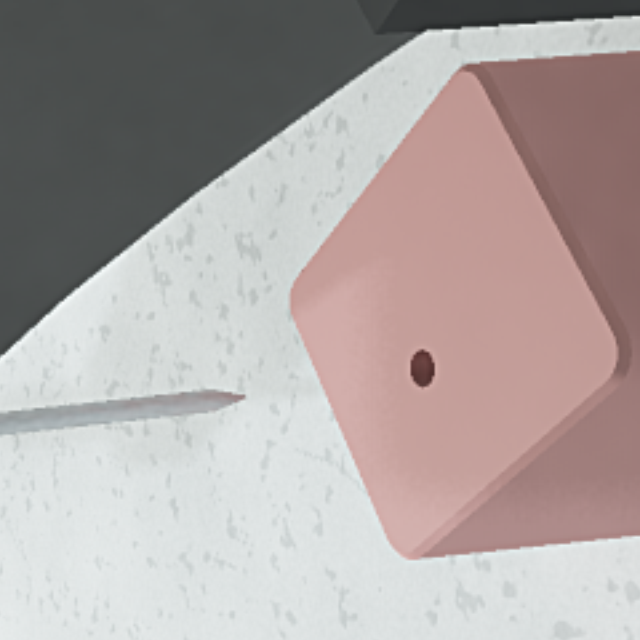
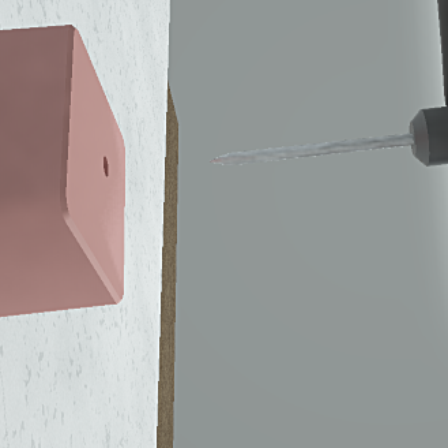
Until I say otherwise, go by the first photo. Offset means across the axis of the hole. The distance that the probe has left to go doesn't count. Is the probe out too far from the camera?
Yes

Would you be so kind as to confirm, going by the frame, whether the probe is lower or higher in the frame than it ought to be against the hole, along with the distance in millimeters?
Lower, 1 mm

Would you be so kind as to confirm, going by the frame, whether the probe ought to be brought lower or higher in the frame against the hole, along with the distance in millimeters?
Higher, 1 mm
